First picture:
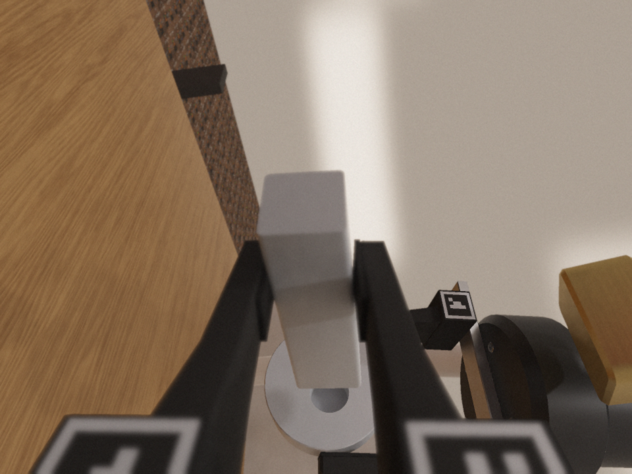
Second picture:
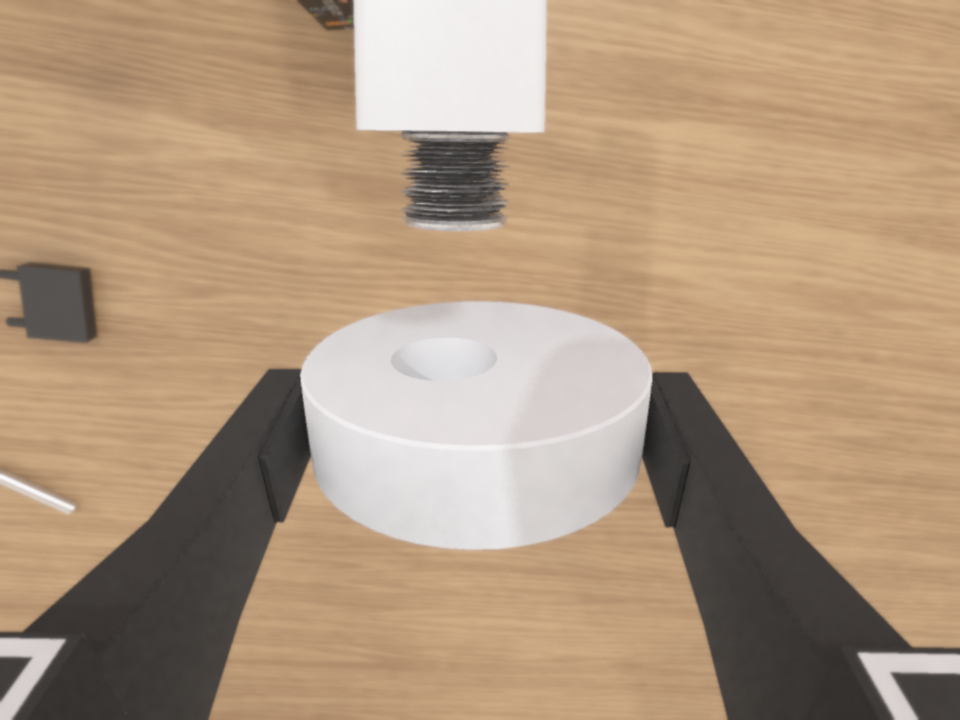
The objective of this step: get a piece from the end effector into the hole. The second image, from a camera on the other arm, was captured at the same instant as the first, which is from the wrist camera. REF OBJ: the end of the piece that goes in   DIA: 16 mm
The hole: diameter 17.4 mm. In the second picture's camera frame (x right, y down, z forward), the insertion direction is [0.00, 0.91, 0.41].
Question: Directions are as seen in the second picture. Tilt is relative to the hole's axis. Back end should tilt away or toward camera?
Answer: toward

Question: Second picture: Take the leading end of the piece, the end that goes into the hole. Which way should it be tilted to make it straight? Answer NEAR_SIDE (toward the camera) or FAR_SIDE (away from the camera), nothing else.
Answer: FAR_SIDE

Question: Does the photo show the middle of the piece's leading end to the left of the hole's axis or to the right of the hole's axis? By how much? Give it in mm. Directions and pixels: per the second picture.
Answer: 2.2 mm right

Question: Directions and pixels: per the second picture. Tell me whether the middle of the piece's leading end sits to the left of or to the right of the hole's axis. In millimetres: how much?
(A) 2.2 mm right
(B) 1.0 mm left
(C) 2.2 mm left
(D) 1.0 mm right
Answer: A

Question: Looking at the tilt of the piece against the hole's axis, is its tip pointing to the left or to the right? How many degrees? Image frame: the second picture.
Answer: 1° left

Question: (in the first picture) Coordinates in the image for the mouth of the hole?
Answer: [329, 391]

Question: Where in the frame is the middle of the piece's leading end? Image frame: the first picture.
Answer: [330, 369]

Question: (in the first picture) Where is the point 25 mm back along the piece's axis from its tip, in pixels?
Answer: [326, 342]

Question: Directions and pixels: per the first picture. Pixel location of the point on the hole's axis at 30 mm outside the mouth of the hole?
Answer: [329, 367]

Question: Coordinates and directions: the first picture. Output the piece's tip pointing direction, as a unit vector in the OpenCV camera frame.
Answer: [0.09, 0.63, 0.77]

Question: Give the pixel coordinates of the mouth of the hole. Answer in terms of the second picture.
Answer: [444, 357]

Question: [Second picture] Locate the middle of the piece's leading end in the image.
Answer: [455, 223]

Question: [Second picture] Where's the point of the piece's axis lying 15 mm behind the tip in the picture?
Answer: [455, 114]

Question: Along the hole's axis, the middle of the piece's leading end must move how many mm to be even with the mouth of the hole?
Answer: 22.0 mm

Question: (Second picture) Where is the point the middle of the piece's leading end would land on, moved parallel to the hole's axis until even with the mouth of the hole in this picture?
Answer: [457, 359]

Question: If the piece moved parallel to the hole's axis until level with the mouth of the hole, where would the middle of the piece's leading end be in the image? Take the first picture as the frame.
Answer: [330, 386]

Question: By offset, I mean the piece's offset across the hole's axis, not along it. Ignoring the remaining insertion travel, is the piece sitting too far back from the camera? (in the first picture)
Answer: Yes.

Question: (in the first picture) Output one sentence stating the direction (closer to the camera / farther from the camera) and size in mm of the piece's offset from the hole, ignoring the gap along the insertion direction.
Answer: The piece is 2.2 mm farther from the camera.
